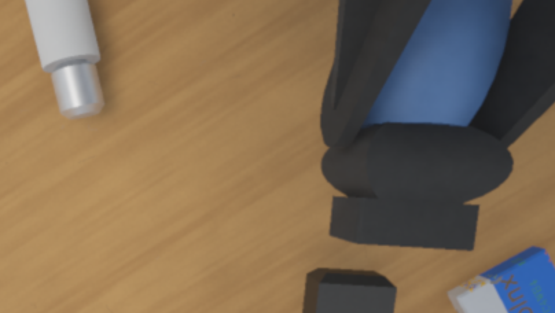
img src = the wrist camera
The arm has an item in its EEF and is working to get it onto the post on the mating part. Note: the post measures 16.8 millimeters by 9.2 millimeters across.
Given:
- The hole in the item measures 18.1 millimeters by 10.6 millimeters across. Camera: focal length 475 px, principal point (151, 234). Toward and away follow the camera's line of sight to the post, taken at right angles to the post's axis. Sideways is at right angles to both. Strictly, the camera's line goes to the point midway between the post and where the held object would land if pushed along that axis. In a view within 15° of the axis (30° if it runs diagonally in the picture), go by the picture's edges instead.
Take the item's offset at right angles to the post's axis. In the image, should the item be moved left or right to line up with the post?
Left
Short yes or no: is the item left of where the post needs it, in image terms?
No
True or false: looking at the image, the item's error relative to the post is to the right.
True
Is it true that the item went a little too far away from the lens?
No
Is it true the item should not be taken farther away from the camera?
No
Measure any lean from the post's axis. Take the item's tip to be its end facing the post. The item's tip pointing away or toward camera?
toward
